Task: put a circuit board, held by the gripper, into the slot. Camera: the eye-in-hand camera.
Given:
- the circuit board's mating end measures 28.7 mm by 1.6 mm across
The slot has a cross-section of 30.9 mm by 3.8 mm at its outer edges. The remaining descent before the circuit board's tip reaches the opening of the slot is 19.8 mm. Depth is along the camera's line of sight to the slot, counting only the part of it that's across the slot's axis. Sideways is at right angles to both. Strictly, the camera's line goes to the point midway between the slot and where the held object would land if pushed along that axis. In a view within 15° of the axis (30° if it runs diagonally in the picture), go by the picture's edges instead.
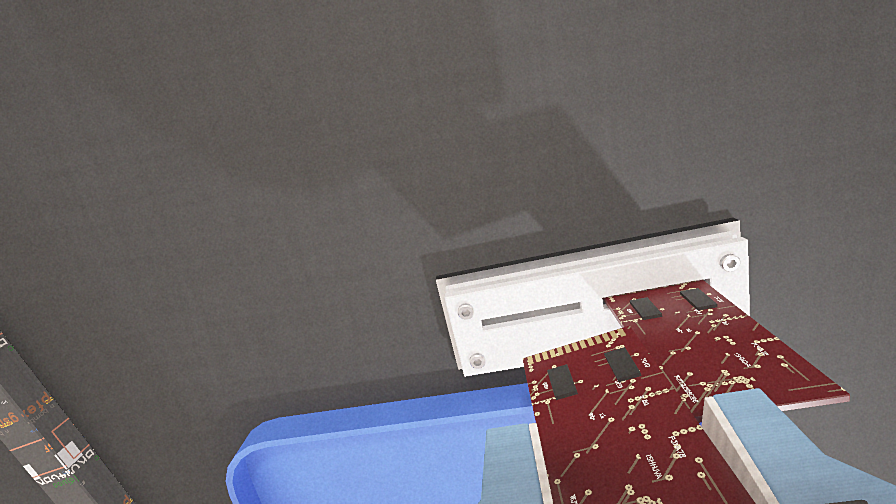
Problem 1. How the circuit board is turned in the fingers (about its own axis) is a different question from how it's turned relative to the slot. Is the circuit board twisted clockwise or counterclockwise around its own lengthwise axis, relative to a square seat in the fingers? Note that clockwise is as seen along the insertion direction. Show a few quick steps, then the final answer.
Across its tip, its midline runs from [523, 360] to [630, 327]
Square in the fingers, that would run from [521, 353] to [631, 334]
So it's rolled about 9° counterclockwise
So: Counterclockwise
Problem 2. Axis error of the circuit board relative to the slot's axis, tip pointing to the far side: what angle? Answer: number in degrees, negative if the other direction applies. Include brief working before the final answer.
If it were straight, the circuit board would be seen about 33° from end-on
It's seen about 33° from end-on
Its tail end leans 33 - 33 = 0°
So: 0
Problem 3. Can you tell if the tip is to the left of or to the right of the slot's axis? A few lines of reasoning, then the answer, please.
Tip at [575, 344], slot at [531, 317]
Gap along the axis ≈ 19.8 mm
Pushed straight in, it lands at [560, 310]
Its miss has a component of 30.1 px right
Scale that way ≈ 3.33 px/mm
Offset = 30.1 / 3.33 = 9.0 mm
So: Right
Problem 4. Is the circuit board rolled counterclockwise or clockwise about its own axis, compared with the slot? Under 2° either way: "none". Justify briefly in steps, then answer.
Across its tip, its midline runs from [523, 360] to [630, 327]
Matched to the slot, that would run from [521, 353] to [631, 334]
So it's rolled about 9° counterclockwise
So: Counterclockwise
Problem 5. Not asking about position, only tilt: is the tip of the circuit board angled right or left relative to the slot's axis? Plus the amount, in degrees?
0°
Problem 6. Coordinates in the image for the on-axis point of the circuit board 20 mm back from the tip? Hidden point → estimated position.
[595, 390]
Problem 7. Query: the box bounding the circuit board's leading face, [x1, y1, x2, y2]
[522, 325, 630, 362]
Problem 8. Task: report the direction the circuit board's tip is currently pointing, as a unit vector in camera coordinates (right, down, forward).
[0.06, -0.32, 0.95]
